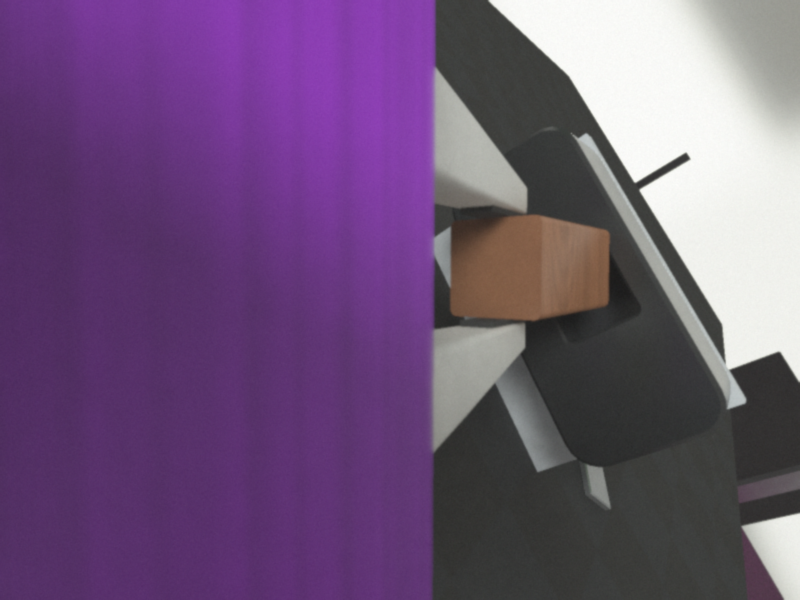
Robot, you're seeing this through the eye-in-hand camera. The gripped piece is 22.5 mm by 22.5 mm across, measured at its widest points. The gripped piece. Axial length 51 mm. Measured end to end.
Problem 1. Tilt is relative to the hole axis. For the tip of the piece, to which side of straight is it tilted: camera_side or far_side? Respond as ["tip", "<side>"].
["tip", "camera_side"]
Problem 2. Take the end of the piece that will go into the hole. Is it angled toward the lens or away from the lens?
Toward the lens
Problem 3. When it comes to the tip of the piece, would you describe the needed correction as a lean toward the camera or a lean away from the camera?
Away
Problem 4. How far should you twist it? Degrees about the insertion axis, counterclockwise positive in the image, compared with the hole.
+29
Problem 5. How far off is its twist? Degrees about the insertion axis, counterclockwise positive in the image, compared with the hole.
-29
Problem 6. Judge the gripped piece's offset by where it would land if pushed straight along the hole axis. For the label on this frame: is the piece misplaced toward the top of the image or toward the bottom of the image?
Top
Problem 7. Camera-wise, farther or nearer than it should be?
Farther
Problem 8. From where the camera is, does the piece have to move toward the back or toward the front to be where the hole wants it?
front
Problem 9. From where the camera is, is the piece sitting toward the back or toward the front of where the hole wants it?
back
